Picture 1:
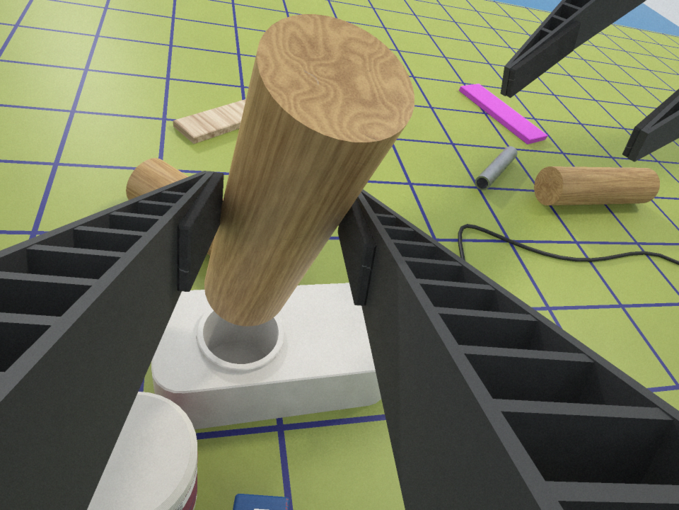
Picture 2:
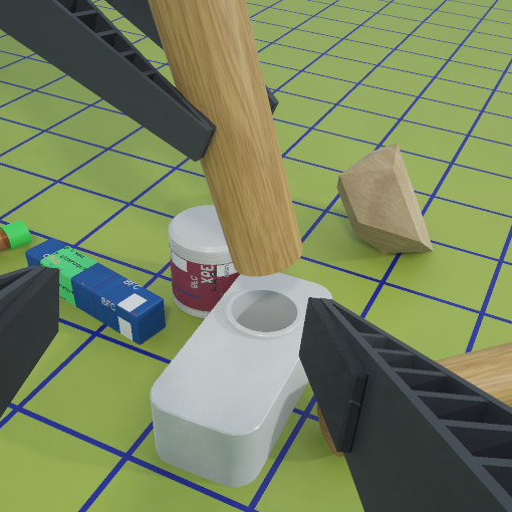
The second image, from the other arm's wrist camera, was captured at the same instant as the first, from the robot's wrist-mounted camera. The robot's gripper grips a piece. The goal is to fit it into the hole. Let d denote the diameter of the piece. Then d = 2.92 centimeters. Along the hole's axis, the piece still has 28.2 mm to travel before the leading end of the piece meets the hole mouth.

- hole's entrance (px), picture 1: [241, 331]
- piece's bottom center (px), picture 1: [247, 286]
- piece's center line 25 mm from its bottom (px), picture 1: [260, 256]
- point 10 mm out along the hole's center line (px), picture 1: [243, 316]
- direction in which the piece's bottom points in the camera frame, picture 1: [-0.33, 0.42, 0.84]
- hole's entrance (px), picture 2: [264, 310]
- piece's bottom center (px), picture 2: [268, 256]
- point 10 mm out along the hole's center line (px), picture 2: [265, 292]
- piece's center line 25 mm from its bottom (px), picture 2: [252, 200]
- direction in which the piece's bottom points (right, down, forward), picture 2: [0.24, 0.72, 0.65]
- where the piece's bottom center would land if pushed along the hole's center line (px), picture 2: [264, 310]
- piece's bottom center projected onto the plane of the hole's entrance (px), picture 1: [241, 331]
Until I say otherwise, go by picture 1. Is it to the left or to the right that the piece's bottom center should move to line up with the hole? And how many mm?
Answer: 0 mm
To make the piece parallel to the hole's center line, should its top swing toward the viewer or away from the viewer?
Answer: away
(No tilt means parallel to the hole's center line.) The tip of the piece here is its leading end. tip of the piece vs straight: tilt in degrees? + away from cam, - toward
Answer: +16°
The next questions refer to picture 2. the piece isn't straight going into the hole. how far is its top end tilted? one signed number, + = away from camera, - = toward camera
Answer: +3°
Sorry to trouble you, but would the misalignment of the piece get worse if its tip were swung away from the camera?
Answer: No
